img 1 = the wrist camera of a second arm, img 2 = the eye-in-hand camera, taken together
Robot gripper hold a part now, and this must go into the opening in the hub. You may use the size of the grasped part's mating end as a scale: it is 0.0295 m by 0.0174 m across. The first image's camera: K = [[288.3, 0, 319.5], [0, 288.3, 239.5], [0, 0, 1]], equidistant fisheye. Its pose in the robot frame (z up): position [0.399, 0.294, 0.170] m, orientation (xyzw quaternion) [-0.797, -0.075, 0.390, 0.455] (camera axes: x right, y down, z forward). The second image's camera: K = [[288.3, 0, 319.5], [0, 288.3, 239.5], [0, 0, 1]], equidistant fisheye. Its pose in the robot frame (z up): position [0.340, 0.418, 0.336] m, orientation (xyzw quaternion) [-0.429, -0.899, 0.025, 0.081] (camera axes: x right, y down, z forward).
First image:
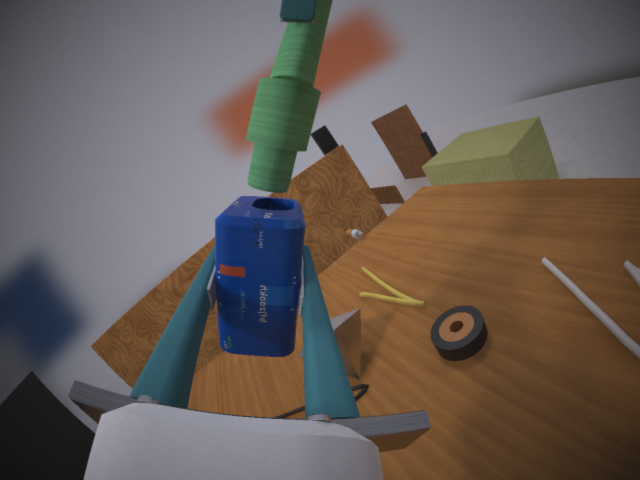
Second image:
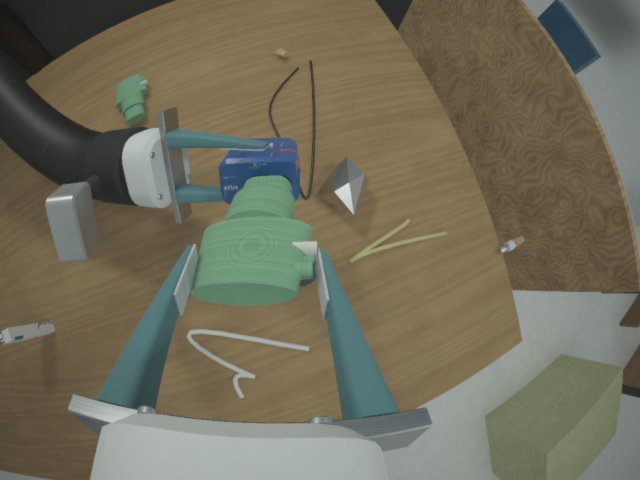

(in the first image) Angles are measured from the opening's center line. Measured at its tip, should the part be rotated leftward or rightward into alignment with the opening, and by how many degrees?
Rightward, 7°

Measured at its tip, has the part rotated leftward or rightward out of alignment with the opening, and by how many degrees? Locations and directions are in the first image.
Leftward, 7°

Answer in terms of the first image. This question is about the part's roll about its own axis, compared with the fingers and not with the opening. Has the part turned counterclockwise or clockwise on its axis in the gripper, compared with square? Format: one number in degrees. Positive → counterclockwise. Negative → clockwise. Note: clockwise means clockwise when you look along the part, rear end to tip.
9

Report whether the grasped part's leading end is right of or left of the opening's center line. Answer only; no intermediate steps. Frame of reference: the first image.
left

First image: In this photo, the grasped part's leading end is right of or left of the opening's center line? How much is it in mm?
3 mm left

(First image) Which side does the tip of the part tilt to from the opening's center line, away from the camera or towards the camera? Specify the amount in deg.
6° away

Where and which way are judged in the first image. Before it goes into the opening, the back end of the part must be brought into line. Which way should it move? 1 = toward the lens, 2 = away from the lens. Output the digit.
2

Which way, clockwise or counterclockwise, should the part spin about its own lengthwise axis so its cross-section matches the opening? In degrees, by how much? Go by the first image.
5° clockwise

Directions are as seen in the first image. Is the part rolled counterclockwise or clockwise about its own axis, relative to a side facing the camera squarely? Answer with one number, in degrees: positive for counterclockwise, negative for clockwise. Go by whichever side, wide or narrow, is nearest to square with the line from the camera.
2
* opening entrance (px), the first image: (273, 203)
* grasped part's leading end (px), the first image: (267, 183)
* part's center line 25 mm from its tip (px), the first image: (280, 126)
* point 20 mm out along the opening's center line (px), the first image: (277, 157)
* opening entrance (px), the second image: (268, 187)
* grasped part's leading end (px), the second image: (267, 187)
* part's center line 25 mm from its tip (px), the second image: (261, 211)
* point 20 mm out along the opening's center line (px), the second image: (267, 200)
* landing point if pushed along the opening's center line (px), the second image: (268, 182)
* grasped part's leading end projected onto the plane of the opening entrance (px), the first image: (266, 203)

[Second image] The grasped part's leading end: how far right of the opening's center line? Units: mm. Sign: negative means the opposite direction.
-1

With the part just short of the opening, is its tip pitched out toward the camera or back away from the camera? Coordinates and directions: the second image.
Out toward the camera

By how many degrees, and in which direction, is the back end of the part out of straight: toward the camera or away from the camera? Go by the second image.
8°, away from the camera
